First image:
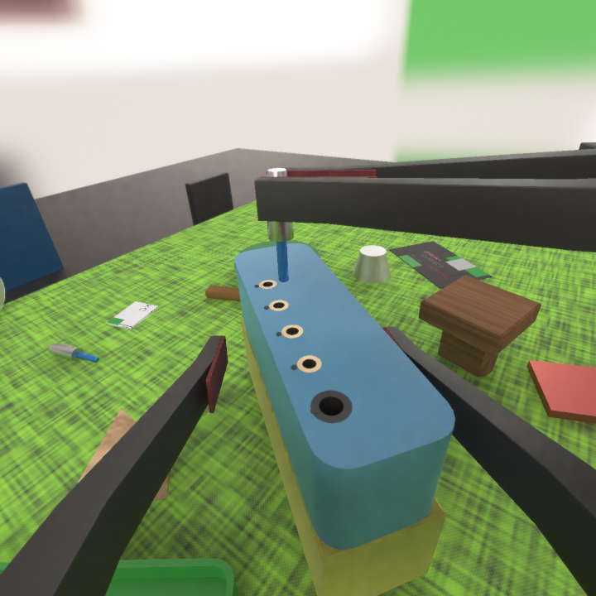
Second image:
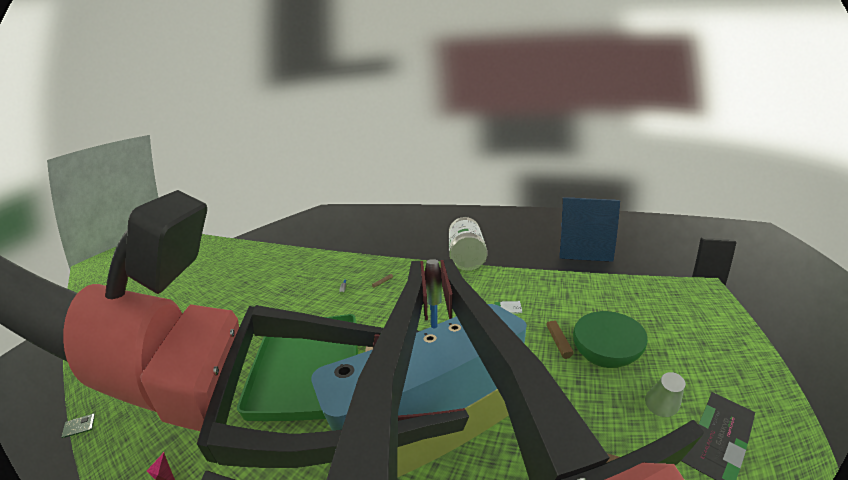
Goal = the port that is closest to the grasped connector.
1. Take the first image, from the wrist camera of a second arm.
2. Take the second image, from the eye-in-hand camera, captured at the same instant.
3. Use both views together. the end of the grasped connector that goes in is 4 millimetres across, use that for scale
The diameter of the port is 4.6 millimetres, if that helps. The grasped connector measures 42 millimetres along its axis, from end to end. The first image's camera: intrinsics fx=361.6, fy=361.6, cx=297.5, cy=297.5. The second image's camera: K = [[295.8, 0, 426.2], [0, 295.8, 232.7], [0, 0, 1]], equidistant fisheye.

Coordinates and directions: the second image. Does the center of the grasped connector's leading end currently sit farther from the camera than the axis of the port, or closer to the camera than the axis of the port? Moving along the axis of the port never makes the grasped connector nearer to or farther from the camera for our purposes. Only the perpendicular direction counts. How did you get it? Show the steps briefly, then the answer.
The second image: tip at (434, 327), port at (430, 338)
The first image: tip at (283, 280), port at (278, 305)
Let g be the gap along the axis, d the offset away from the second image's camera, and s the offset to the right in the second image
s ≈ 3.1 mm
In the second image it looks 6.5 mm out along the axis: 0.79 g + 0.61 d - 0.01 s = 6.5
In the first image it looks 2.8 mm across the axis (right is positive): -0.96 d + 0.27 s = 2.8
Solving: g = 9.8 mm, d = -2.0 mm
Answer: Closer

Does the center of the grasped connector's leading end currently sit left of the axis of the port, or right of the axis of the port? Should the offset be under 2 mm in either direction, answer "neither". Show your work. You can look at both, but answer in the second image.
Tip at (434, 327), port at (430, 338)
Gap along the axis ≈ 9.8 mm
Pushed straight in, it lands at (435, 339)
Its miss has a component of 5.1 px right
Scale that way ≈ 1.66 px/mm
Offset = 5.1 / 1.66 = 3.1 mm
Answer: Right

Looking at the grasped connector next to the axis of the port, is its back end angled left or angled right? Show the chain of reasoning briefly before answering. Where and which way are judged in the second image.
Tip at (434, 327)
30 mm back along its center line: (433, 281)
If it were straight, that would be at (430, 281)
The difference has a component of 2.5 px right
At about 1.86 px/mm, that's 2.5 / 1.86 = 1.3 mm
Its back end leans asin(1.3 / 30) = 2° that way, so its tip points left
Answer: Right
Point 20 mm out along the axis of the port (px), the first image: (274, 260)
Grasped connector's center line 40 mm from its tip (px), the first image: (277, 175)
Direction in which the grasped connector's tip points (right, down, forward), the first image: [0.04, 0.87, 0.49]
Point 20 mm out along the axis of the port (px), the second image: (427, 311)
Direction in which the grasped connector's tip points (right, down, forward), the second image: [0.03, 0.95, 0.30]
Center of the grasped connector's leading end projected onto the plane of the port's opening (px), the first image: (285, 301)

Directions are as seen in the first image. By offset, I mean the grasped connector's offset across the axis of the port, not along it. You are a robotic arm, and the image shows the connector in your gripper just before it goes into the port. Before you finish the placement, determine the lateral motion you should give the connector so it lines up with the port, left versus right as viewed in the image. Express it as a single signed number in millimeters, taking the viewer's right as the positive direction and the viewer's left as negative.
-2.7 mm

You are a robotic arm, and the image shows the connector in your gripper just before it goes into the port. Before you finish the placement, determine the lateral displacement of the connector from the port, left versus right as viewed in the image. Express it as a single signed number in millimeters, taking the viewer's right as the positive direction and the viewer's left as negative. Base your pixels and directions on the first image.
+2.7 mm
